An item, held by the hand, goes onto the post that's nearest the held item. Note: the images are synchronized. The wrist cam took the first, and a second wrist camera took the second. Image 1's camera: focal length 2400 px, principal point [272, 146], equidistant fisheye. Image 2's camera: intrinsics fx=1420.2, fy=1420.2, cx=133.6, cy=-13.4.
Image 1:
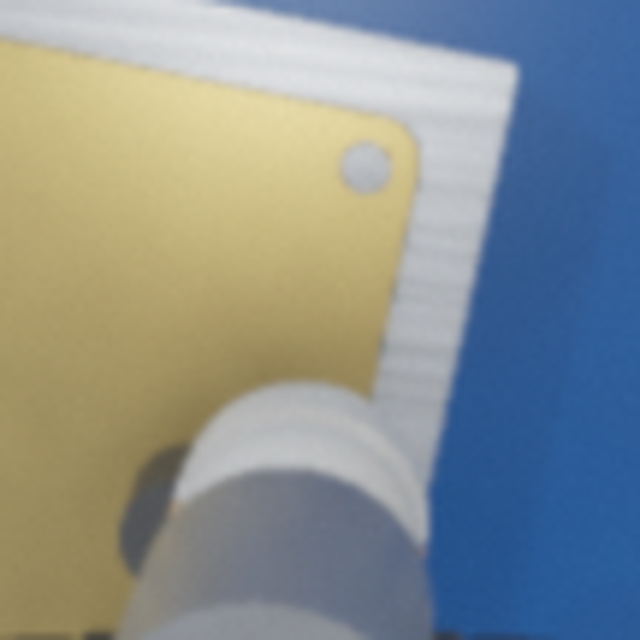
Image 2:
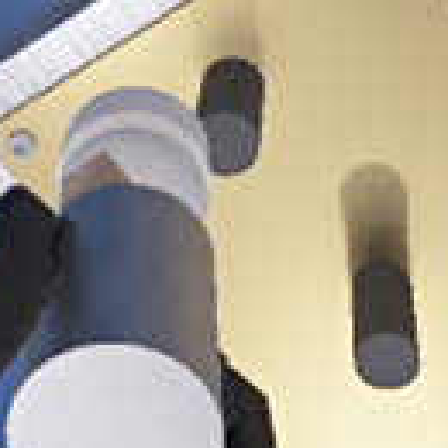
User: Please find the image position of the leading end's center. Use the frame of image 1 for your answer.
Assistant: [303, 500]
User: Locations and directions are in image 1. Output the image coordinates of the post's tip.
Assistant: [176, 538]
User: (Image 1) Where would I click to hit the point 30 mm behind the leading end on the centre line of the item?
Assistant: [285, 601]
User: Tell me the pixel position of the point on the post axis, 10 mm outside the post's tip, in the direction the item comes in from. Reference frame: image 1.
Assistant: [171, 561]
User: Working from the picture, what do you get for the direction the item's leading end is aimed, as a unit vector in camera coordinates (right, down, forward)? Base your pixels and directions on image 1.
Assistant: [0.06, -0.11, 0.99]
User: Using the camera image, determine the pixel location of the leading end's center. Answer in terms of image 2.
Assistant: [135, 152]
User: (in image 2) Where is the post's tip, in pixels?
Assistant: [225, 145]
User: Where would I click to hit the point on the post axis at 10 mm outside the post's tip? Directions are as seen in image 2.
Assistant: [220, 175]
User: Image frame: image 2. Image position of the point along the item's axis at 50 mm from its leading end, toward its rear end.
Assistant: [121, 349]
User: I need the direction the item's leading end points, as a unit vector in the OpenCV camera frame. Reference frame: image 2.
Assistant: [0.03, -0.32, 0.95]
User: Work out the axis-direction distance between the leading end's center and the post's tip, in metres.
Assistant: 0.0111 m
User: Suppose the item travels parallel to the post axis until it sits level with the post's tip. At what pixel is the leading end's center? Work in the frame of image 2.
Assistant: [144, 119]
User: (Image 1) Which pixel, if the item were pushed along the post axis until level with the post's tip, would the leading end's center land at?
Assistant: [301, 478]
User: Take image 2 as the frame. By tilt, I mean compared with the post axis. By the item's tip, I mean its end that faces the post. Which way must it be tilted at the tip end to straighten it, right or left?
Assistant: right
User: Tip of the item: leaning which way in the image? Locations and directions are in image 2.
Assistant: Left
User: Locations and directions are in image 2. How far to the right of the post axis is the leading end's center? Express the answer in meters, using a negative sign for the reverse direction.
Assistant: -0.0127
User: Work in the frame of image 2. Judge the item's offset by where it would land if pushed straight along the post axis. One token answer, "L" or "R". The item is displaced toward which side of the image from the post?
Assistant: L
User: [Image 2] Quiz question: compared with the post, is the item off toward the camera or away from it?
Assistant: Toward it
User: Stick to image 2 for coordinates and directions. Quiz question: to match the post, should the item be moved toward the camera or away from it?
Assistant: Away from it
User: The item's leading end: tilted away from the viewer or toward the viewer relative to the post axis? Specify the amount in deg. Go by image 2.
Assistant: away, 1.7°
